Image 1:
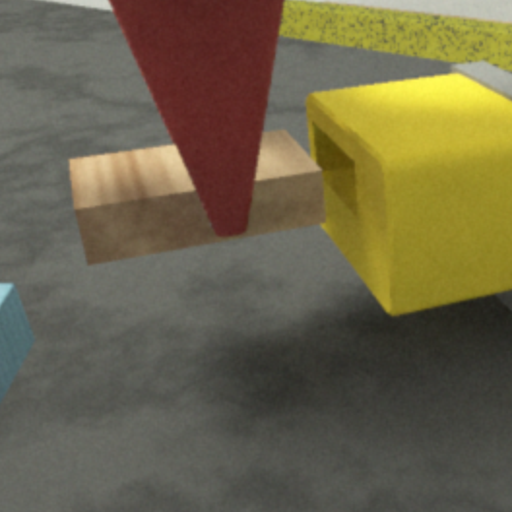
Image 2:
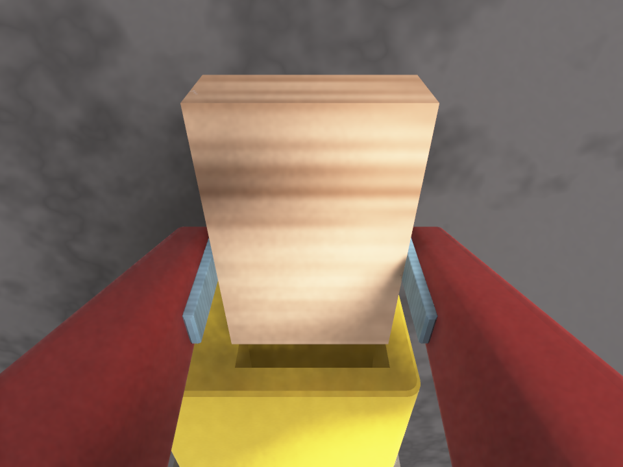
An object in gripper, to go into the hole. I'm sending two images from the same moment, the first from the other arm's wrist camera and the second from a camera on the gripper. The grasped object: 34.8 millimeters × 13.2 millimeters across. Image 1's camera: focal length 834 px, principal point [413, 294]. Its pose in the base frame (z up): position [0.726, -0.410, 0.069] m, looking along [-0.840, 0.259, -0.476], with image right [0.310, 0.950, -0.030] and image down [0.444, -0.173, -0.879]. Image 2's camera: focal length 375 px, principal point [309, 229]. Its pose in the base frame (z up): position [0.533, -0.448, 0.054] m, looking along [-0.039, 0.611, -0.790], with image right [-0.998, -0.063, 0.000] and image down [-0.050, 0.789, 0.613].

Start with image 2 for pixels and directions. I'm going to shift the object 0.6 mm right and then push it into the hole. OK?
Yes. It's already straight, so go ahead.
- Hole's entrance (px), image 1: [334, 167]
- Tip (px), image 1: [304, 173]
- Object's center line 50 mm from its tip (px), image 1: [95, 206]
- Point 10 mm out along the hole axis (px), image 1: [295, 173]
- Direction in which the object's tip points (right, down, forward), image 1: [0.93, -0.20, 0.31]
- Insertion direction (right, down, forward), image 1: [0.93, -0.20, 0.31]
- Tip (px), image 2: [309, 320]
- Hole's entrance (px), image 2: [312, 341]
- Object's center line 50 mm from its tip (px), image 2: [309, 112]
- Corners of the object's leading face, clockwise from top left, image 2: [240, 299], [379, 299], [388, 344], [231, 344]
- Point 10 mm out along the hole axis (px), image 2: [312, 315]
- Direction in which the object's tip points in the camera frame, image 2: [0.00, 0.79, 0.61]
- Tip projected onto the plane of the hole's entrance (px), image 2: [309, 340]
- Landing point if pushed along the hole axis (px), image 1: [334, 168]

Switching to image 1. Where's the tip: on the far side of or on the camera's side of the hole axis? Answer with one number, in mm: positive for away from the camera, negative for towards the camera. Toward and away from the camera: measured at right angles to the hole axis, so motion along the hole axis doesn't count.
-0.5

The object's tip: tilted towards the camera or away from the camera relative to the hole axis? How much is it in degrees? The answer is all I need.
0°
